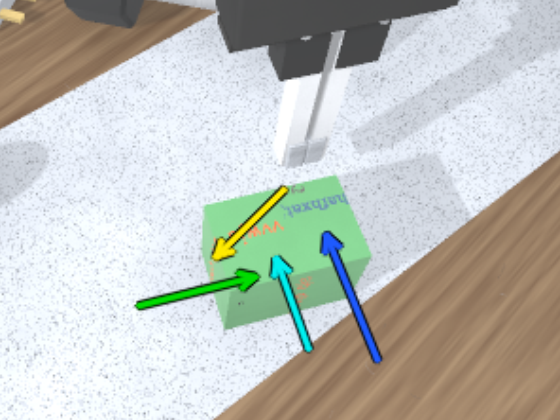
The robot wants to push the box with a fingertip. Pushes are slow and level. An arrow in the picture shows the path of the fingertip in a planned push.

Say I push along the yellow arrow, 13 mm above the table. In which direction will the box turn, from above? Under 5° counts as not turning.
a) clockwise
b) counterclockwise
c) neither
b
